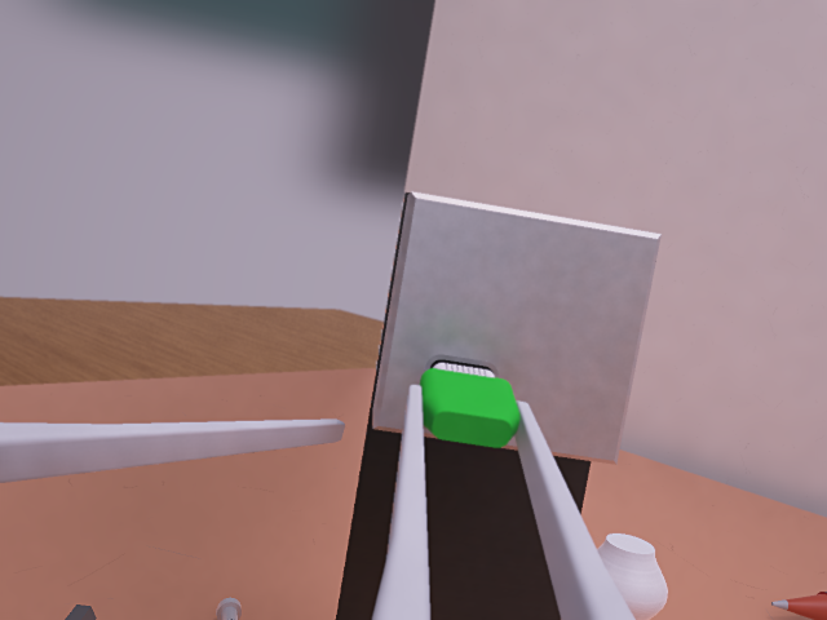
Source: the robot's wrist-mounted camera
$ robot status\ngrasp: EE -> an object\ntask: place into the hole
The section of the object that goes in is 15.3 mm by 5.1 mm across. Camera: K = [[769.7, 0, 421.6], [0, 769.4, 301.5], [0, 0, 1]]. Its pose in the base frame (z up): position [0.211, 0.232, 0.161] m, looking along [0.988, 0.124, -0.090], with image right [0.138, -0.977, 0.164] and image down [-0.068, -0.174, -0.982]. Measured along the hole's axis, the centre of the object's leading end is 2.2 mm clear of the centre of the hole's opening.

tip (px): x=463, y=375
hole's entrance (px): x=461, y=374
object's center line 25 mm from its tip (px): x=470, y=422
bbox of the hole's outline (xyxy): [429, 359, 493, 388]
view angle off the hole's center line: 13 degrees
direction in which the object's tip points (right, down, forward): [-0.01, -0.29, 0.96]

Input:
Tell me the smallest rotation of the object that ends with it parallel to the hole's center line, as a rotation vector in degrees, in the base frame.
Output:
[-2, 11, 1]

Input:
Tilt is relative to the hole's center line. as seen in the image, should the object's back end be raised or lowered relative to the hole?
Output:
it should be raised.

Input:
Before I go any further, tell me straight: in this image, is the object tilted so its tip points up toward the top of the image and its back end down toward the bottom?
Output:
Yes

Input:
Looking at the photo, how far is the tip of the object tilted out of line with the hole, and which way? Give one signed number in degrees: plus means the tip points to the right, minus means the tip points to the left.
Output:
3°

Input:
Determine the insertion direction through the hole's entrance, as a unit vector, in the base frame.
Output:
[0.98, 0.20, 0.00]

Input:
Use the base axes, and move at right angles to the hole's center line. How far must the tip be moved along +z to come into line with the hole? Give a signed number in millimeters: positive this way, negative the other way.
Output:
0
